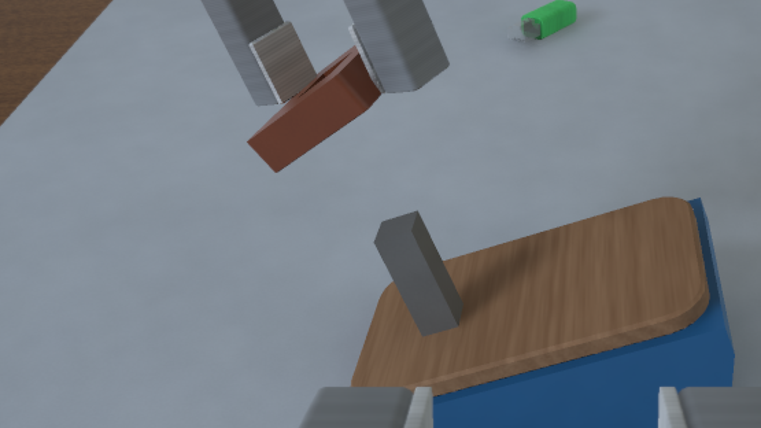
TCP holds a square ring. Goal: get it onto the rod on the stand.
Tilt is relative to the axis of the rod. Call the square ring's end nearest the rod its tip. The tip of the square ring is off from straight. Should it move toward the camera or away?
away
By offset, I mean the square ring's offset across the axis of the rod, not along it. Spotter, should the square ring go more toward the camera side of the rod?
Yes
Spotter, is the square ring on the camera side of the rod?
No
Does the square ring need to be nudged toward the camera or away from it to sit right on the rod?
Toward it
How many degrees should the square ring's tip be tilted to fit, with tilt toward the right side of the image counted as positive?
-15°
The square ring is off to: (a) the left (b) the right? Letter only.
b
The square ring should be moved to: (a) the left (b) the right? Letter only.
a
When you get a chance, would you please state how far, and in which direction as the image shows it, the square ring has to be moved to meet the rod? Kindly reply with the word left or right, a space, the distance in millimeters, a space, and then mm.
left 4 mm
